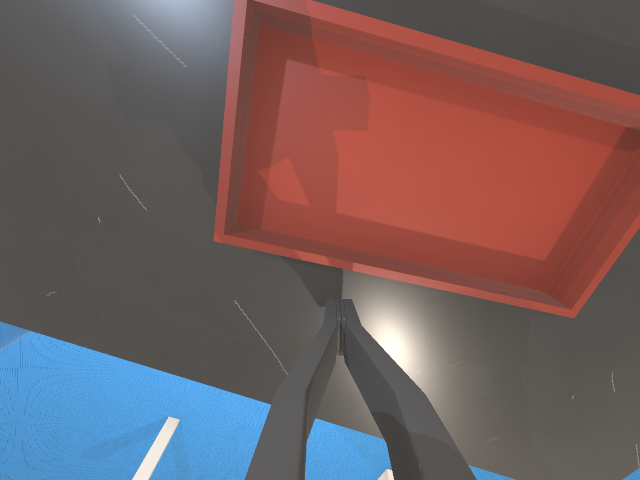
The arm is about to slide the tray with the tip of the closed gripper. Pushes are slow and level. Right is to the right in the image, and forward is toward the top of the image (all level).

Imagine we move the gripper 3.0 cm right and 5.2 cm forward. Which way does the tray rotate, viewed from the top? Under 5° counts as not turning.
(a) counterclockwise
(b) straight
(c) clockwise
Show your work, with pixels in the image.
The push goes from (338, 316) to (408, 219).
In the image, it goes mostly up.
The center of mass is at (427, 181). Projected to the push's height, it's at (431, 182).
The push's line passes through the center of mass.
Pushing up, through the center of mass, slides it with almost no turn.
Answer: b

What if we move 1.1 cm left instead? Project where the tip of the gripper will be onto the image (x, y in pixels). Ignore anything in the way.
(317, 316)

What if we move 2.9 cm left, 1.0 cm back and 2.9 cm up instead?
(273, 379)

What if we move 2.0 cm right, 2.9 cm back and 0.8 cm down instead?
(370, 348)

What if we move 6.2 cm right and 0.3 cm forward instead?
(459, 312)
